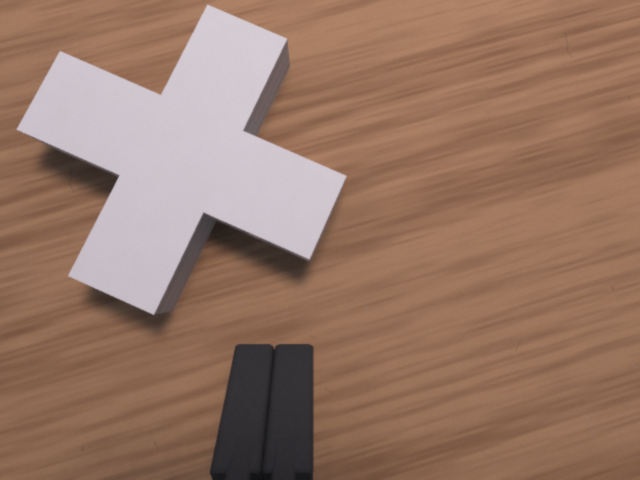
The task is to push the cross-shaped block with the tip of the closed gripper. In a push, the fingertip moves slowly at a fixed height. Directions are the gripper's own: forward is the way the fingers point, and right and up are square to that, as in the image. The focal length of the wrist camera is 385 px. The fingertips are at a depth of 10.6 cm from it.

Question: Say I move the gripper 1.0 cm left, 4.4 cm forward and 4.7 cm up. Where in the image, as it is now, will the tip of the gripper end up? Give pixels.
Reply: (244, 134)

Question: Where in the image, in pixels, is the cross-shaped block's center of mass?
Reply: (189, 160)

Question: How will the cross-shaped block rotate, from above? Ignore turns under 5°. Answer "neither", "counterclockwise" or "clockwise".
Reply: counterclockwise
